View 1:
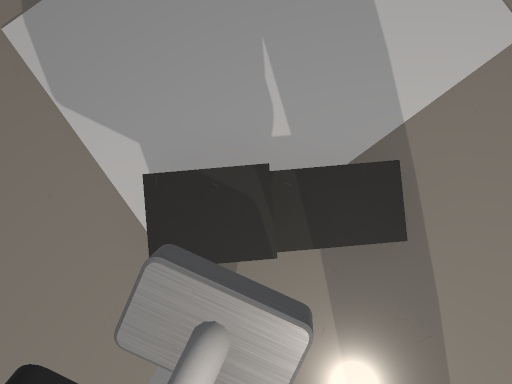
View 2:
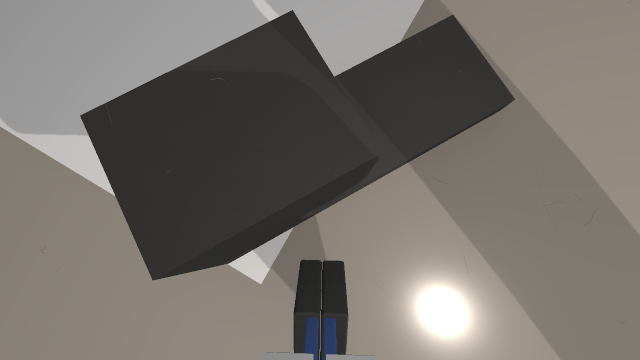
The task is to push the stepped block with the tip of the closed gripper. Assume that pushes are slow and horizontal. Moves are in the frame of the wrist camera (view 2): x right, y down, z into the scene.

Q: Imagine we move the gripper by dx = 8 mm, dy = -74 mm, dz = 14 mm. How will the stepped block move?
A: It slides, and turns counterclockwise by about 30° (seen from above).

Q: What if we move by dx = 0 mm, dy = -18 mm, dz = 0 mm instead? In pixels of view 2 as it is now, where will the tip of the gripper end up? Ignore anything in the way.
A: (321, 242)
